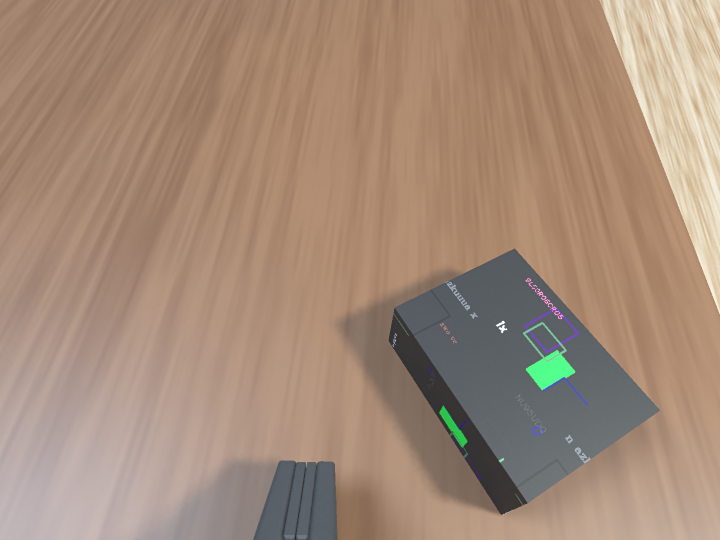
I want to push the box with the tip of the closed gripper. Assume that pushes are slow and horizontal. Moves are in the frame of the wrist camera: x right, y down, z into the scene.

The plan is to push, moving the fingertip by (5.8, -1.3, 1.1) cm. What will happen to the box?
It slides, and turns counterclockwise by about 25° (seen from above).

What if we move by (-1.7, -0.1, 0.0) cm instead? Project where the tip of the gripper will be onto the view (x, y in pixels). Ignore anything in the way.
(242, 483)

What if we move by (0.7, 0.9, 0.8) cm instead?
(335, 505)

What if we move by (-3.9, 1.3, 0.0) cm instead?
(158, 534)

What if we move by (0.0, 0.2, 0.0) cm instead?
(306, 492)
